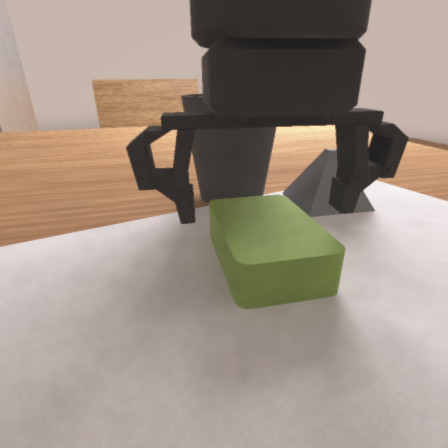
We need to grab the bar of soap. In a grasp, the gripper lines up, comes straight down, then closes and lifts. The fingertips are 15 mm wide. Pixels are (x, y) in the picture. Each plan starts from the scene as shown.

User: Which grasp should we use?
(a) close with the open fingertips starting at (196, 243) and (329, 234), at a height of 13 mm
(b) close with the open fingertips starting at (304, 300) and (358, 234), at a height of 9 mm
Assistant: (a)
